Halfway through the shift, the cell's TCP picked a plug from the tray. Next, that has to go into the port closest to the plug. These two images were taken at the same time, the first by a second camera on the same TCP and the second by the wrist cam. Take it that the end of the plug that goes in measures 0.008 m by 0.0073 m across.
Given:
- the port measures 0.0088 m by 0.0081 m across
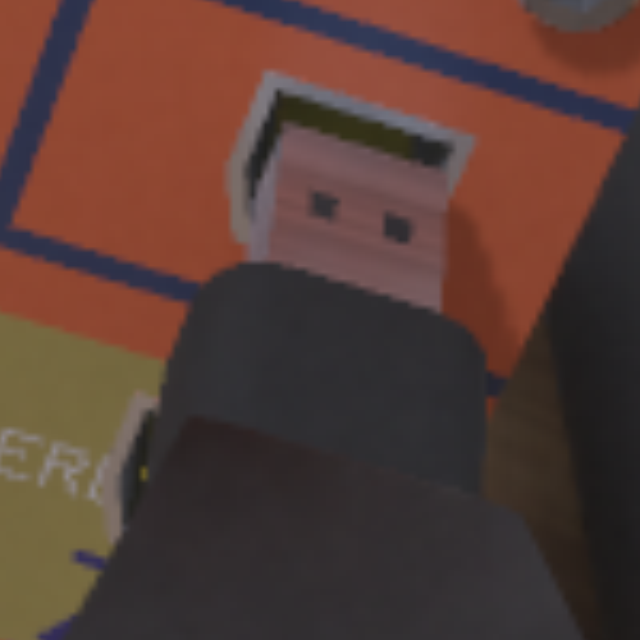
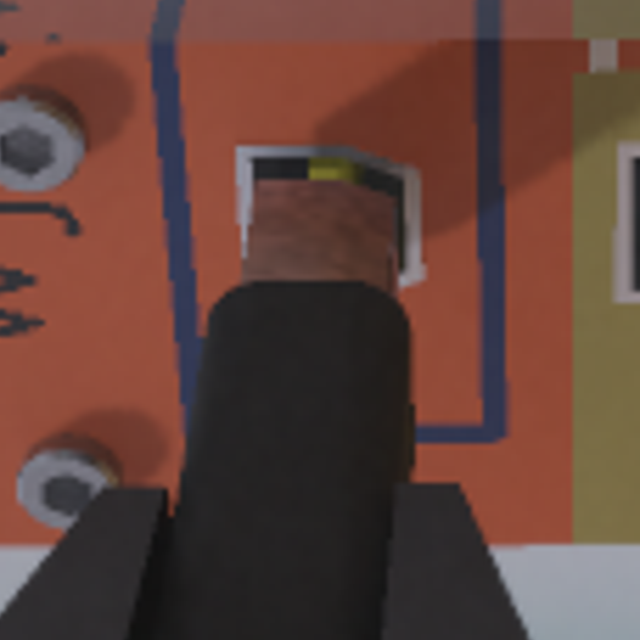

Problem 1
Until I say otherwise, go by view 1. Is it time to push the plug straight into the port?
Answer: Yes. It's lined up and straight, so push it straight in.
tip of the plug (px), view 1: (341, 204)
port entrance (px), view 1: (338, 183)
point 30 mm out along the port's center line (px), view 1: (290, 633)
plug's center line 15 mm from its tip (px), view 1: (320, 412)
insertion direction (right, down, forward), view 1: [0.00, -0.49, 0.87]
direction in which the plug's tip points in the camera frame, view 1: [0.00, -0.49, 0.87]
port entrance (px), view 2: (330, 225)
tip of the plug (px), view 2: (328, 238)
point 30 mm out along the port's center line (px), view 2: (285, 621)
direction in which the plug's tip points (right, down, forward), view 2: [0.01, -0.49, 0.87]
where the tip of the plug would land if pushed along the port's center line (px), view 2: (330, 221)
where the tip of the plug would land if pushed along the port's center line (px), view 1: (343, 185)
